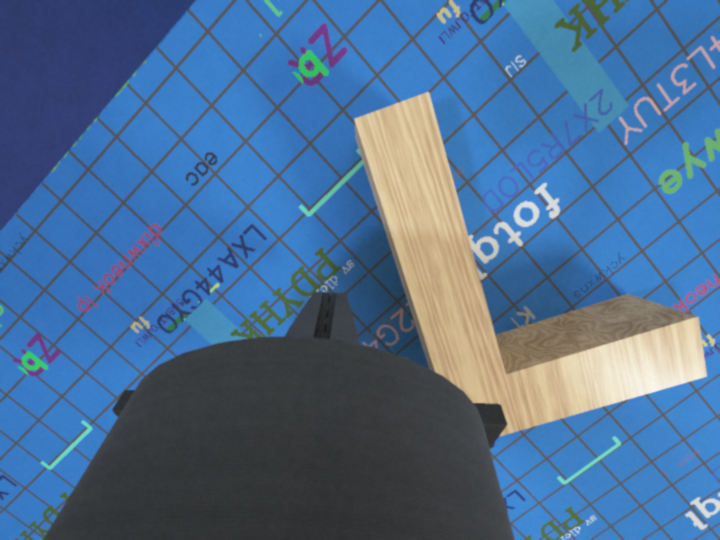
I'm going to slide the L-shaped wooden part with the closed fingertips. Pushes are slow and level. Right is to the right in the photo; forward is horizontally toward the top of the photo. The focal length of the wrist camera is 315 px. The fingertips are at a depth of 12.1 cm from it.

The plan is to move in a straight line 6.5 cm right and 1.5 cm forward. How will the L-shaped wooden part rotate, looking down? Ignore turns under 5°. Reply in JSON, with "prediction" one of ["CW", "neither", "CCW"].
{"prediction": "CW"}

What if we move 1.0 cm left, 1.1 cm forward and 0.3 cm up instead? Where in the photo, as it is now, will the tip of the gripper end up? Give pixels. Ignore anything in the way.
[301, 272]
